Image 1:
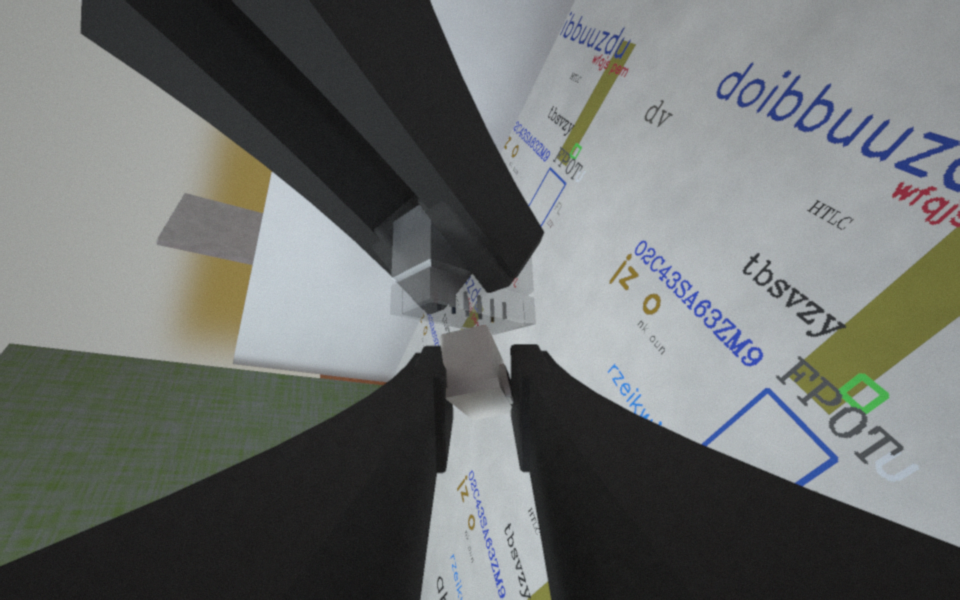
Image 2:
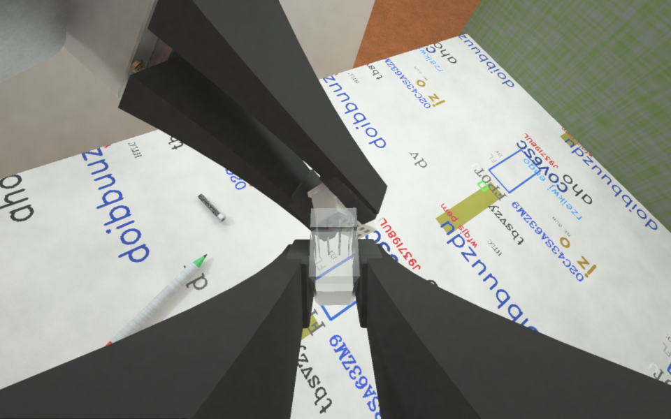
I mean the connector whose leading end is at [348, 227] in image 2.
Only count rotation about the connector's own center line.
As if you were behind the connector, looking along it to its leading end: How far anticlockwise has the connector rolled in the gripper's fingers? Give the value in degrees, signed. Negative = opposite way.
10

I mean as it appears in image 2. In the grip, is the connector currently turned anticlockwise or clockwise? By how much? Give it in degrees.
10 deg clockwise

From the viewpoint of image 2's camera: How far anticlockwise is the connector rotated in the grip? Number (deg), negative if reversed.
-10
